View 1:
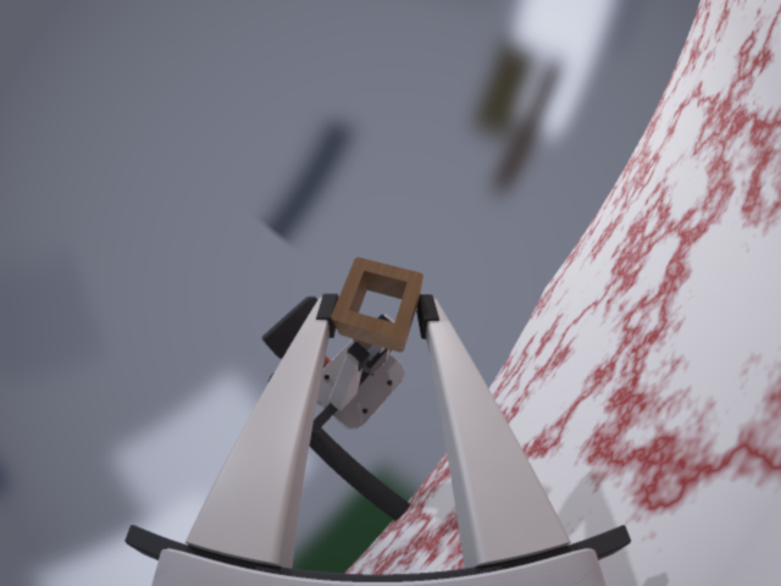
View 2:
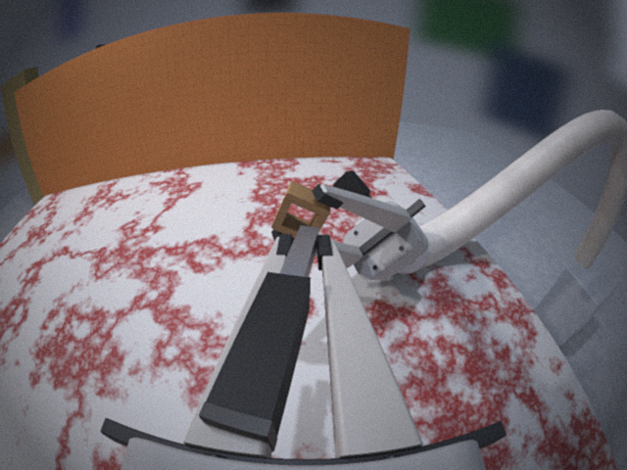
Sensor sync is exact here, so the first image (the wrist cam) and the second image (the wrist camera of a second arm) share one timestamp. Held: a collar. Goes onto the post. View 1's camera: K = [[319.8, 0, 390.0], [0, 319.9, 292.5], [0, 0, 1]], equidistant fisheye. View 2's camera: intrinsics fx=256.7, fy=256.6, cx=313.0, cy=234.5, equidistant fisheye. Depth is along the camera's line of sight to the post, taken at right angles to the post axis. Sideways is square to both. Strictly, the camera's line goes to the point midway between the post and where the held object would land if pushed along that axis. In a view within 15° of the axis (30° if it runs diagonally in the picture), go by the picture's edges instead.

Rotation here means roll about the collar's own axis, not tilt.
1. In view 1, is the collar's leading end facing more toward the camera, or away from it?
Away
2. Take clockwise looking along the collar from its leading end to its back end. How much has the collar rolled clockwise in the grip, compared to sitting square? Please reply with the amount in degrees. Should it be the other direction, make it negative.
-17
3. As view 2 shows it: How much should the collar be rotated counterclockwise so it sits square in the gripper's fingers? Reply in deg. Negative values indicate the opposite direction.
-17
